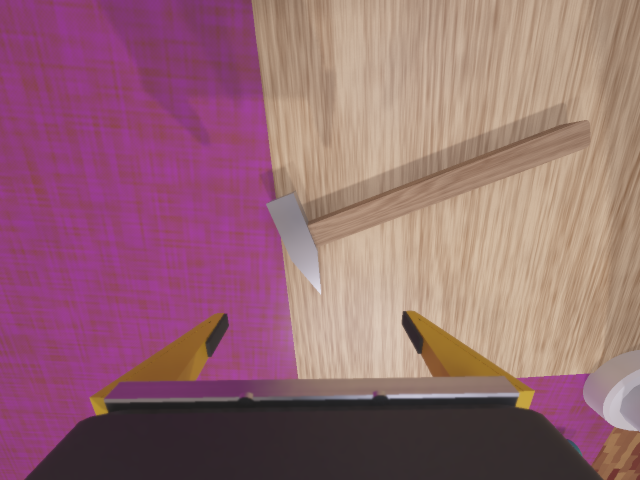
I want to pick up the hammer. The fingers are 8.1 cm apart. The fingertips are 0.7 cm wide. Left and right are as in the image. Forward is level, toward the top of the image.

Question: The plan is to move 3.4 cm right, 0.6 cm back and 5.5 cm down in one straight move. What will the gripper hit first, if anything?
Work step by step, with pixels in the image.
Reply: Path of the gripper's tip: [315, 318] to [365, 278]
Height above the table: 10.0 cm to 4.5 cm
Nothing is in the way.
Answer: Nothing
